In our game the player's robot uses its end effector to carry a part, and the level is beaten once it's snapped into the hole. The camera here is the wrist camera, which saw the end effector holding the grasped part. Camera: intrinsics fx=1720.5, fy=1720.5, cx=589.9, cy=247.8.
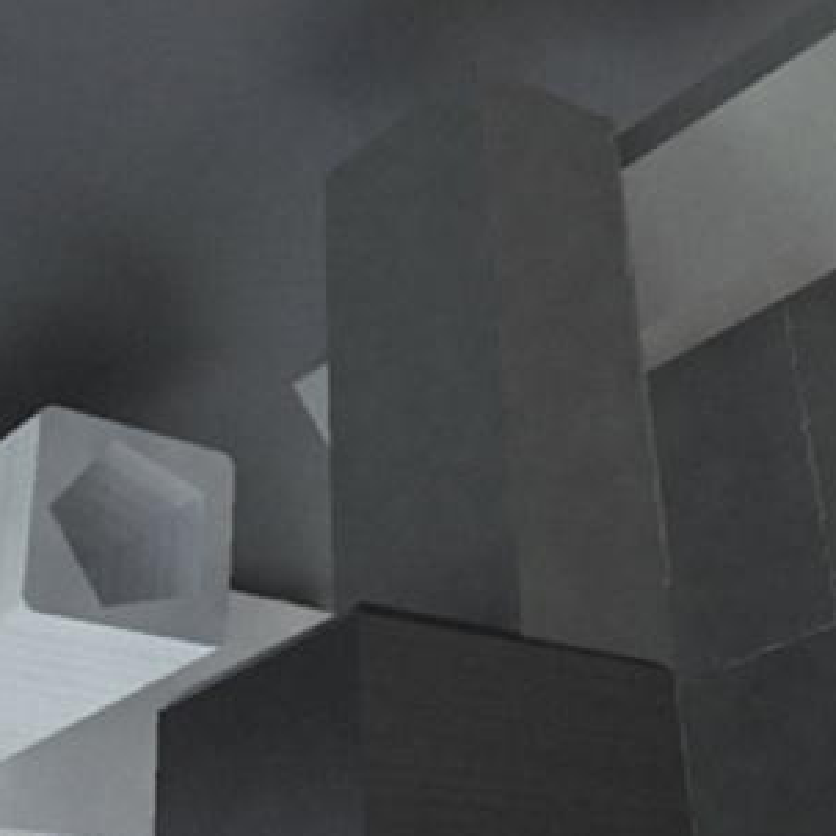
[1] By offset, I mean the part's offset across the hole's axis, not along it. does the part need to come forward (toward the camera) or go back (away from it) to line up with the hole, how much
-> back, 1.8 mm

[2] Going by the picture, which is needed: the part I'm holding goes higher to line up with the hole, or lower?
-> higher

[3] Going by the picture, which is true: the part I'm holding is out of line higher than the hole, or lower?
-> lower

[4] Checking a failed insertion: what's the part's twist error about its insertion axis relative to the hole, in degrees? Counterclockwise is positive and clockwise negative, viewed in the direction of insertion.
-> 2°

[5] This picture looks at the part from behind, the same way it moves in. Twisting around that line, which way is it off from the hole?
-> Counterclockwise.
